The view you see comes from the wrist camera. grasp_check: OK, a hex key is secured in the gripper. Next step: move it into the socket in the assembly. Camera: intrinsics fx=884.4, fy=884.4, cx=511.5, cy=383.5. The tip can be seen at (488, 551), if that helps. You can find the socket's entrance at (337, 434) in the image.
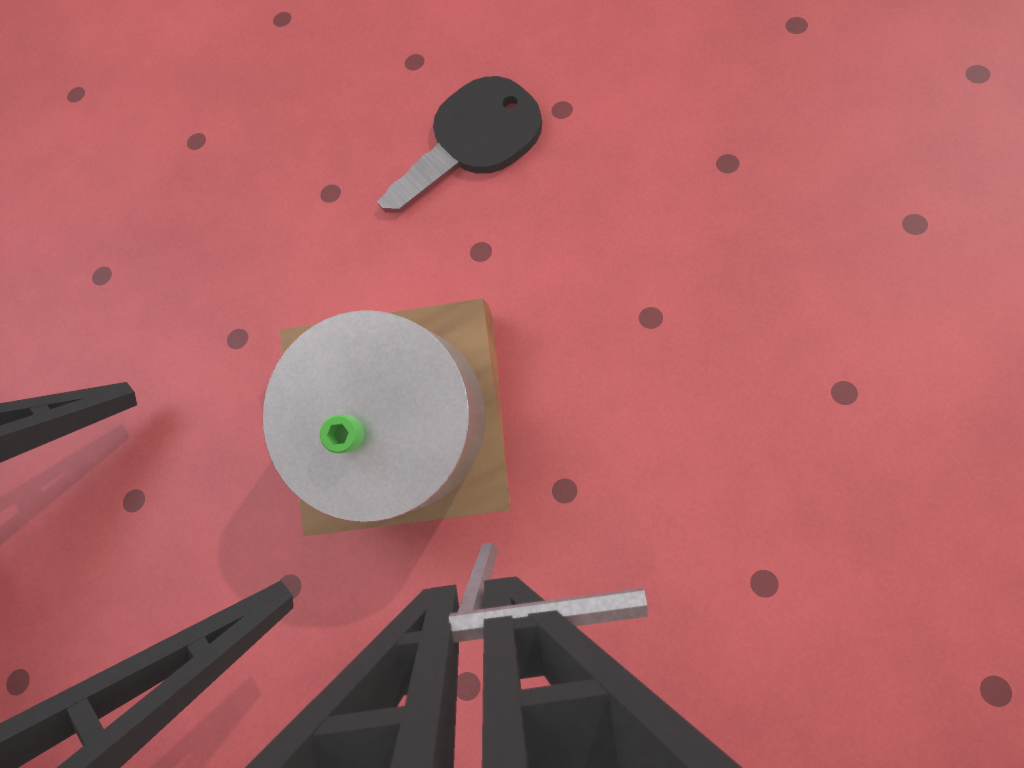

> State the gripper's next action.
Swing the hex key's tail end 6 deg left, pivoting on its tip. Shift the hex key 30 mm left and 22 mm up in the image. Then push it straight in.
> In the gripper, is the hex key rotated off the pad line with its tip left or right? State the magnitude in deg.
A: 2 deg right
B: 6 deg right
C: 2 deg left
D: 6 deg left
A
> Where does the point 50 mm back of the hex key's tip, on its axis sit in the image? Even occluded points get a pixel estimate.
(471, 608)
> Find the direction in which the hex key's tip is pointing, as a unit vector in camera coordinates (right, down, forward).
[0.02, 0.04, 1.00]
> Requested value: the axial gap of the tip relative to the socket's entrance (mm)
2 mm
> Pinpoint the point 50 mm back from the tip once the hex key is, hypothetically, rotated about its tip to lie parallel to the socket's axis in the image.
(433, 602)
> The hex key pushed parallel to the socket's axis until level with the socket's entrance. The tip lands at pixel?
(490, 549)
